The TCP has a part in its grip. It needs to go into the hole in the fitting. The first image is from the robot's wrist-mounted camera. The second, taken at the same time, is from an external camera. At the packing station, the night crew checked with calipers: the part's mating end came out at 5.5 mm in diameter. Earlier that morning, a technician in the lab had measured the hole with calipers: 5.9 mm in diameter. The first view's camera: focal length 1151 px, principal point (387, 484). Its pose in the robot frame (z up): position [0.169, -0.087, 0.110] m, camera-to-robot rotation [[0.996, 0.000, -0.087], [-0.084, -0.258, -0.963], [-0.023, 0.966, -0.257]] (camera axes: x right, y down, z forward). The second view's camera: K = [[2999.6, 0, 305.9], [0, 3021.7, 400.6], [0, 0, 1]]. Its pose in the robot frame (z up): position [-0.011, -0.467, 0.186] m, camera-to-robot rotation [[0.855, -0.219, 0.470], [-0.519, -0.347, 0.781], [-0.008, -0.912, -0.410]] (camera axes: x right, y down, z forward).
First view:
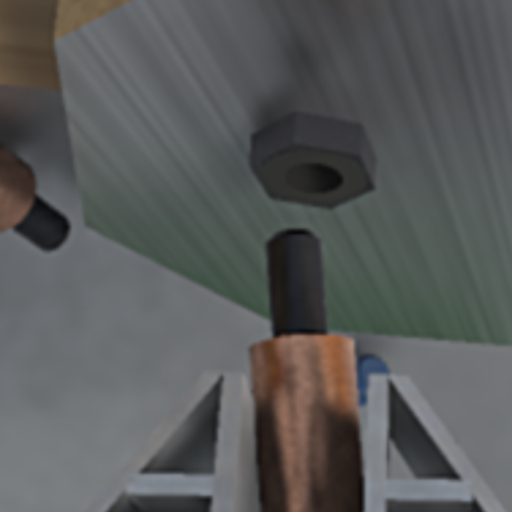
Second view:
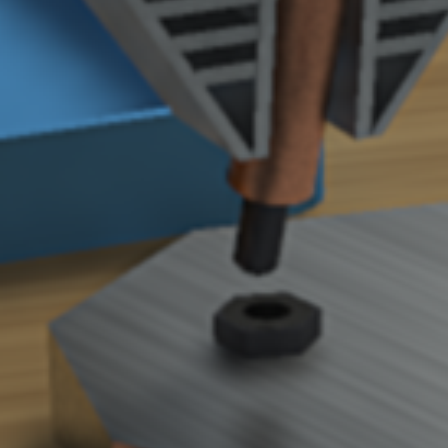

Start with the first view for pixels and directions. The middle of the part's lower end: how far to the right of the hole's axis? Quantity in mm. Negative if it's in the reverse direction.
-2
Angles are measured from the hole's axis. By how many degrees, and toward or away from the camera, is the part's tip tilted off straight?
10 degrees, toward the camera.
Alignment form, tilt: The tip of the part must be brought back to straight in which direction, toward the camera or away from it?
The tip must be brought back 10° away from the camera.
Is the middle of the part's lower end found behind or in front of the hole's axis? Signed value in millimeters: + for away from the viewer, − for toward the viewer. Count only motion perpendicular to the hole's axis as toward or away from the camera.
1
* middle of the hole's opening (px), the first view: (313, 178)
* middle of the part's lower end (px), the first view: (292, 234)
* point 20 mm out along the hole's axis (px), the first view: (305, 369)
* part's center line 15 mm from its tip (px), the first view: (304, 386)
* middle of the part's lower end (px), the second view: (254, 267)
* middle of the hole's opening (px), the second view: (267, 311)
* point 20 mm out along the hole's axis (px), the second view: (265, 147)
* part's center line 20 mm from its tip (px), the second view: (282, 111)
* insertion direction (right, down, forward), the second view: [0.01, 0.91, 0.41]
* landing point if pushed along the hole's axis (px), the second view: (255, 315)
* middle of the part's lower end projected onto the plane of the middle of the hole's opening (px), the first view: (295, 180)
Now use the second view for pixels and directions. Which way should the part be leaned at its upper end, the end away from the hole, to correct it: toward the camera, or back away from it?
Back away from it
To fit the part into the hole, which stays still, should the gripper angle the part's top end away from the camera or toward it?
Angle the top end 7 degrees away from the camera.
